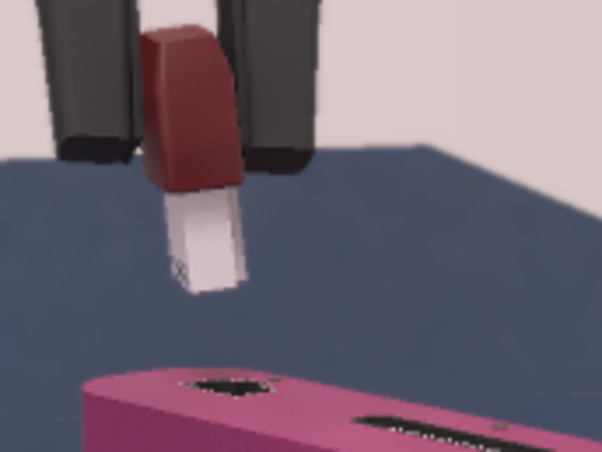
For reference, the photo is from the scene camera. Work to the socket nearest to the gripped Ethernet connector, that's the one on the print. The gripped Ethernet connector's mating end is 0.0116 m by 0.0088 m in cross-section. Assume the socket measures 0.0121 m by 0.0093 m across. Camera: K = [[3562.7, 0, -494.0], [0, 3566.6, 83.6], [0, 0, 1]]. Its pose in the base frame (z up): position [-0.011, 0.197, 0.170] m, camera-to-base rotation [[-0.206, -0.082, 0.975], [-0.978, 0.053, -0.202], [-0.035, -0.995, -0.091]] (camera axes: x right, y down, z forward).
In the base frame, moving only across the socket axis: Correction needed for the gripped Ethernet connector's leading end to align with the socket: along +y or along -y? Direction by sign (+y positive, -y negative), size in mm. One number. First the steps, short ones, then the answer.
Move right ≈ 3.1 mm, along [-0.39, -0.92, 0.00]
Move farther from the camera ≈ -3.2 mm, along [0.92, -0.39, 0.00]
y: 3.1 × -0.92 + -3.2 × -0.39 = -1.6 mm
Answer: -1.6
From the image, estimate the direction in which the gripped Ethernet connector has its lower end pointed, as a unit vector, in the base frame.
[0.03, -0.11, -0.99]
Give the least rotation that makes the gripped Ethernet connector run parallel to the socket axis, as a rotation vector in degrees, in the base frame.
[6, 2, 0]
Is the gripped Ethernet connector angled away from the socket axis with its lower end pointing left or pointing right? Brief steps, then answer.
Lower end at (204, 283)
30 mm back along its center line: (182, 78)
If it were straight, that would be at (201, 75)
The difference has a component of 18.6 px left
At about 7.14 px/mm, that's 18.6 / 7.14 = 2.6 mm
Its upper end leans asin(2.6 / 30) = 5° that way, so its lower end points right
Answer: right
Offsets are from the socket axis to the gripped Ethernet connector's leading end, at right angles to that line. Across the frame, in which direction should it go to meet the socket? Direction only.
right
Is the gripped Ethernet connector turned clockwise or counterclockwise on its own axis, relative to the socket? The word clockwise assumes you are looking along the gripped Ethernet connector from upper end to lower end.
clockwise
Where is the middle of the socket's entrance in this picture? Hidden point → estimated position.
(228, 387)
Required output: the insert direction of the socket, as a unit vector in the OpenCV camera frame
[0.04, 1.00, 0.09]
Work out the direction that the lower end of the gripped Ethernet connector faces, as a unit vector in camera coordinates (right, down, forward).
[0.13, 0.98, 0.14]
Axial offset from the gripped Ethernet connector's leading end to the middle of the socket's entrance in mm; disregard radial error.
14.6 mm
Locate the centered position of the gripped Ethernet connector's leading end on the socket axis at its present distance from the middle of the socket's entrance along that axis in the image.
(226, 286)
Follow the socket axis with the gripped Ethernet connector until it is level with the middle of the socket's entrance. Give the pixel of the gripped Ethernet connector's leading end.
(206, 383)
